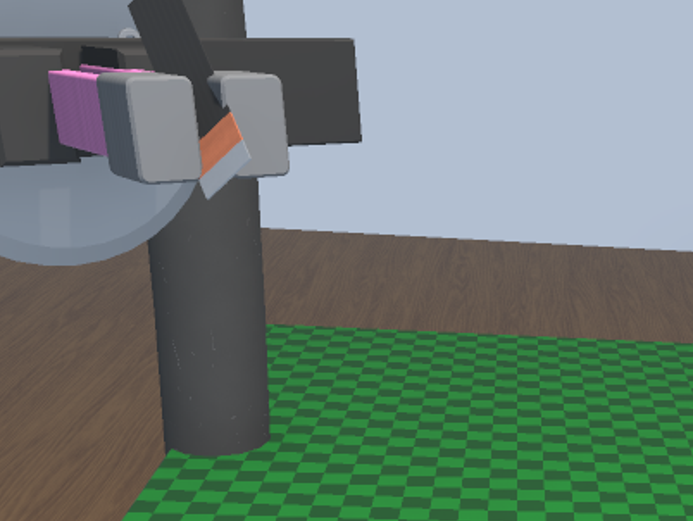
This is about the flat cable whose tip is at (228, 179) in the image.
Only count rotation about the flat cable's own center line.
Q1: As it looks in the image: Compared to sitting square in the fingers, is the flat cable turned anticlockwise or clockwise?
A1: Clockwise

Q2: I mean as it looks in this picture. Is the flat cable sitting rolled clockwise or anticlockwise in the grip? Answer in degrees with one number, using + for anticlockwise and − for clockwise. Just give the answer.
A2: -32
